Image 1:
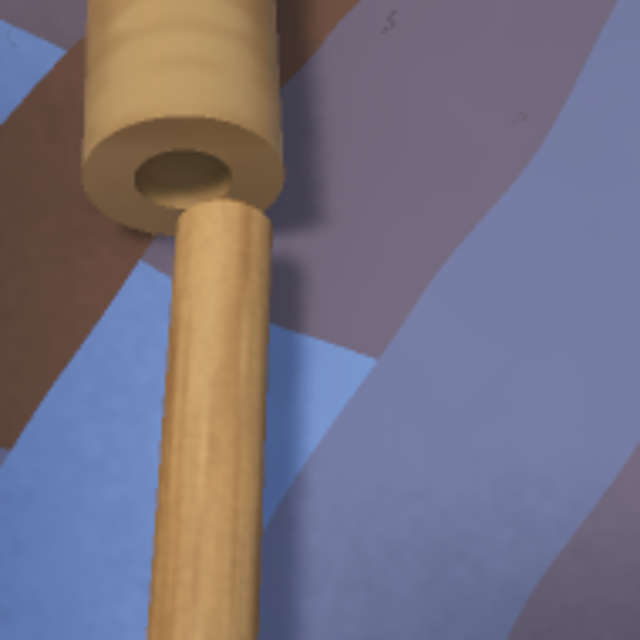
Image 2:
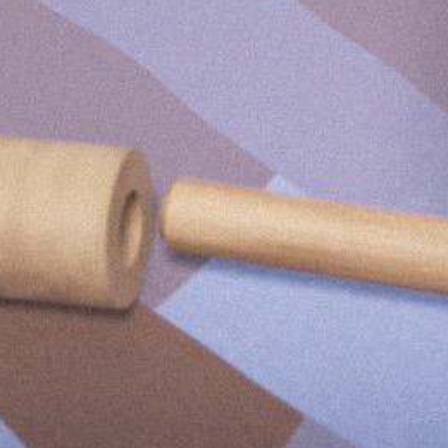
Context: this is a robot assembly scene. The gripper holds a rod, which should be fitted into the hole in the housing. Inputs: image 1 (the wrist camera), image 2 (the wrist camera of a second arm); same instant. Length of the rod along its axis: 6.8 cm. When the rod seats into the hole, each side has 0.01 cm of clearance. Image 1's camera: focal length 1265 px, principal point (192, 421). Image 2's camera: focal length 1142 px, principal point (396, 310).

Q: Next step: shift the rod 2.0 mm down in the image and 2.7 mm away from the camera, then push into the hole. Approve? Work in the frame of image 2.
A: No. That move goes the wrong way. Swing the rod's rear end 3° up in the image and 2° away from the camera, pivoting on its tip. Shift the rod 2.0 mm down in the image and 2.7 mm towards the camera. Then slide it straight in.
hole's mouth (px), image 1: (183, 180)
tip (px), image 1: (225, 217)
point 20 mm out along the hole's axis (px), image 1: (186, 419)
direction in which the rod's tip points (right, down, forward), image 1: [0.06, -0.91, 0.42]
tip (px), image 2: (167, 212)
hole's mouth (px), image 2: (130, 229)
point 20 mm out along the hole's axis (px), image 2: (338, 249)
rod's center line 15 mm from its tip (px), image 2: (317, 236)
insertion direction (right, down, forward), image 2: [-0.99, -0.10, 0.04]
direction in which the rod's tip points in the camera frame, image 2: [-0.98, -0.16, 0.08]
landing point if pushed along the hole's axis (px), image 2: (140, 209)
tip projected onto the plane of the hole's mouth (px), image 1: (224, 188)
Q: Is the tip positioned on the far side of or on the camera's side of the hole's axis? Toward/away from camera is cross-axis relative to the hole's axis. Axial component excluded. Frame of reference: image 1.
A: far side
